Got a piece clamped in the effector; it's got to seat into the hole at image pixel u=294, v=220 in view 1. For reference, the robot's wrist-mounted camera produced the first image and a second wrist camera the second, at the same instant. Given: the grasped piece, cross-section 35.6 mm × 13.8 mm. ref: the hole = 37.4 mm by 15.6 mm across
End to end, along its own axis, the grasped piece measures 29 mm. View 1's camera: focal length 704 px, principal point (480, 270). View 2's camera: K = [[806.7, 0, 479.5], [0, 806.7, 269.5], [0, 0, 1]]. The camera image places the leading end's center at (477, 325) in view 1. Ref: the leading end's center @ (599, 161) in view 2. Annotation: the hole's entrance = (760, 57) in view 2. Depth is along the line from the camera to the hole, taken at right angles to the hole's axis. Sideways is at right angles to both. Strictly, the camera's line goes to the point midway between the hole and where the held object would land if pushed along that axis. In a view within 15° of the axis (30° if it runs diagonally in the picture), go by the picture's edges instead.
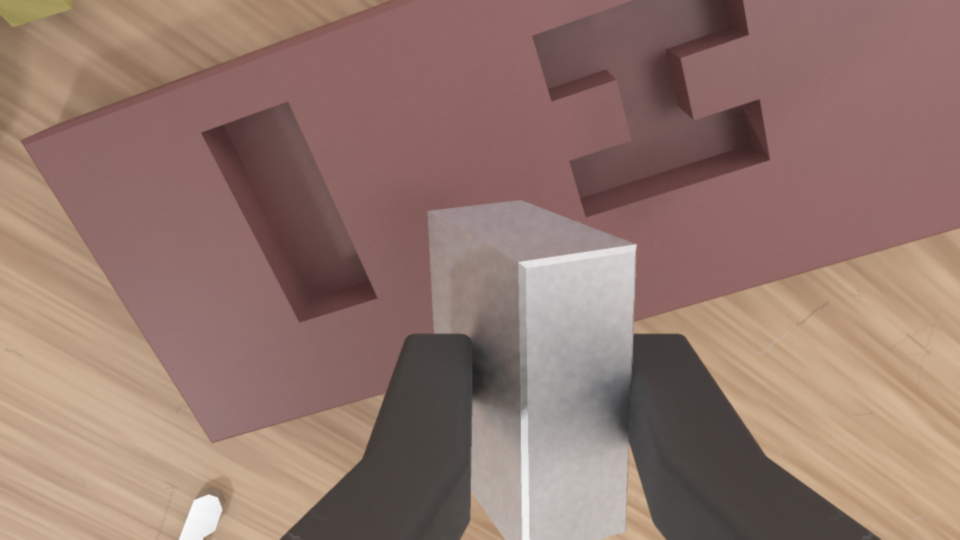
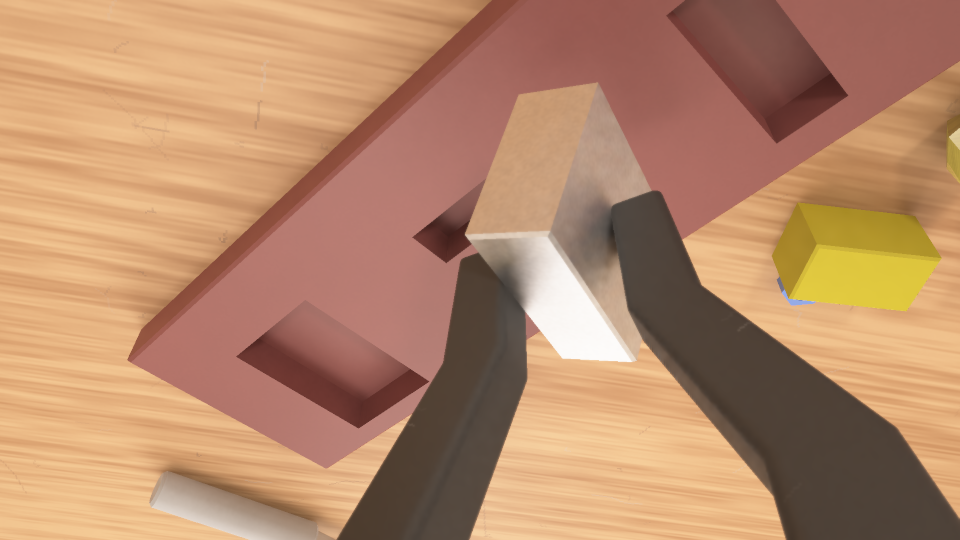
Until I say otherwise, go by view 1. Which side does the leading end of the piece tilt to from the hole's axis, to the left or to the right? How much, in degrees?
Left, 19 deg
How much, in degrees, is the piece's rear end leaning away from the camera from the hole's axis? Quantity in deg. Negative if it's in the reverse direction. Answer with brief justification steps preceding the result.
Leading end at (477, 325)
20 mm back along its center line: (542, 380)
If it were straight, that would be at (477, 410)
The difference has a component of 38.1 px nearer to the camera
At about 7.16 px/mm, that's 38.1 / 7.16 = 5.3 mm
Its rear end leans asin(5.3 / 20) = 15° that way, so its leading end points further from the camera
Answer: -15
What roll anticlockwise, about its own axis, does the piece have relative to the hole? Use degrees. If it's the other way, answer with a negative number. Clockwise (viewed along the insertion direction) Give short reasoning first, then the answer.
Across its leading end, its midline runs from (436, 333) to (517, 318)
Matched to the hole, that would run from (439, 346) to (515, 305)
So it's rolled about 19° clockwise
Answer: -19
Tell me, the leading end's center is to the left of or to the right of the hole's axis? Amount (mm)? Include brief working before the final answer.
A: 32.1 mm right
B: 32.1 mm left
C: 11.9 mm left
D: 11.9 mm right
Leading end at (477, 325), hole at (294, 220)
Gap along the axis ≈ 24.1 mm
Pushed straight in, it lands at (478, 256)
Its miss has a component of 186.9 px to the right
Scale that way ≈ 5.83 px/mm
Offset = 186.9 / 5.83 = 32.1 mm
Answer: A
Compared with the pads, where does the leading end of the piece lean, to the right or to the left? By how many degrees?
Left, 23 deg
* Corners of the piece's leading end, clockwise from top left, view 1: (430, 213), (515, 203), (519, 422), (442, 441)
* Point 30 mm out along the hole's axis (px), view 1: (240, 302)
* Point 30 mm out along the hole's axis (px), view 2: (806, 145)
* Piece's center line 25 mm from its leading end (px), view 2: (562, 284)
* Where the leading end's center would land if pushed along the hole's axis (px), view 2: (587, 91)
